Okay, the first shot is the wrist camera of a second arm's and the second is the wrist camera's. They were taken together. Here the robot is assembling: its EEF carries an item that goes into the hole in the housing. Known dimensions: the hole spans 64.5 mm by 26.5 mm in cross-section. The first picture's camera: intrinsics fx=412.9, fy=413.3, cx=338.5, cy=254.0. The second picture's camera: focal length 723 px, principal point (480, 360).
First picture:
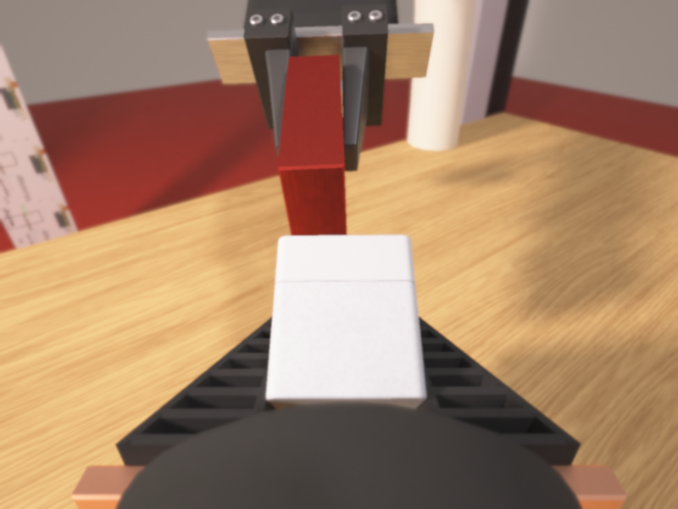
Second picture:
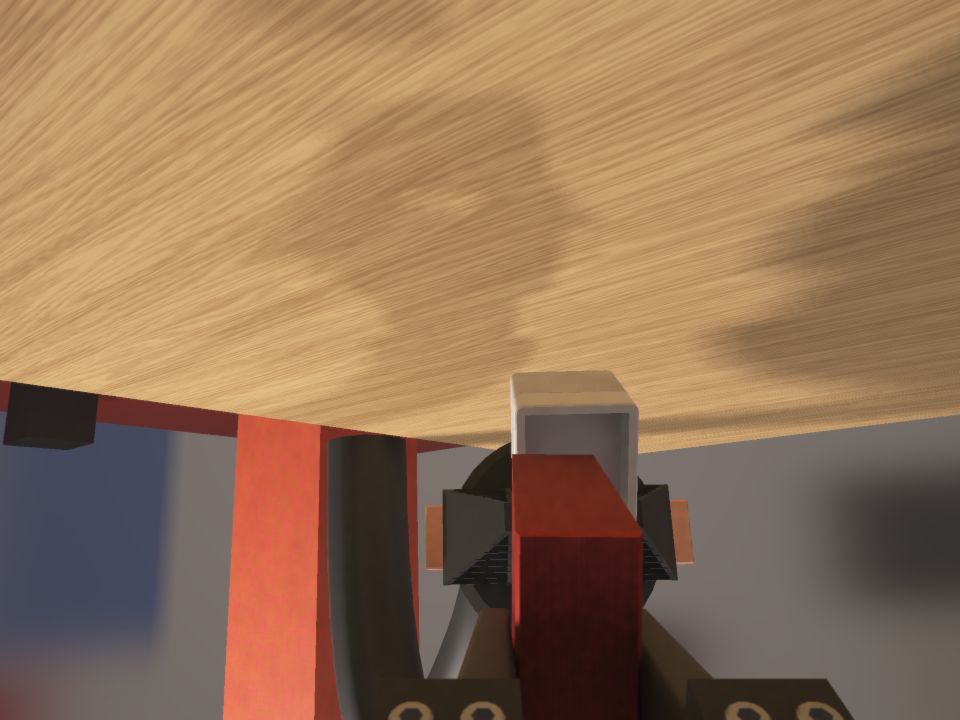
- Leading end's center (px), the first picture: (318, 233)
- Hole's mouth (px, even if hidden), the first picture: (344, 292)
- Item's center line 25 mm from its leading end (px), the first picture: (319, 182)
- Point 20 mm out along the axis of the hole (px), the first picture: (344, 236)
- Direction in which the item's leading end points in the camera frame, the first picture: [0.02, 0.79, -0.61]
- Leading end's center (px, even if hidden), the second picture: (552, 573)
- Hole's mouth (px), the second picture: (576, 531)
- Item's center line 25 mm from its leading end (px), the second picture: (559, 616)
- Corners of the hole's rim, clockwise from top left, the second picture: (524, 415), (629, 412), (625, 639), (528, 641)
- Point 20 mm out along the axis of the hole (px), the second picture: (587, 569)
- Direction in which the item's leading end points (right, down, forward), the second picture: [0.04, -0.05, 1.00]
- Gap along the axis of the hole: 21 mm
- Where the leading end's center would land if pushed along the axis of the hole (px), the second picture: (544, 532)
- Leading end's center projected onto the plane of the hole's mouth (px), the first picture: (317, 292)
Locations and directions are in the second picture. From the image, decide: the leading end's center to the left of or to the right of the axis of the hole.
Left
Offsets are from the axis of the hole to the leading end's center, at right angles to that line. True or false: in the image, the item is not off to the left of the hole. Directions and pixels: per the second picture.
False
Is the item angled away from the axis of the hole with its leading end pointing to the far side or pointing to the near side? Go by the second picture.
Far side
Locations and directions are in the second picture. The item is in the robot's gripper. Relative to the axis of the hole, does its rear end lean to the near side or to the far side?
Near side
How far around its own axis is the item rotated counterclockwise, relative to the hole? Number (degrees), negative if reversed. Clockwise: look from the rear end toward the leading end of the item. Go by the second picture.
-1
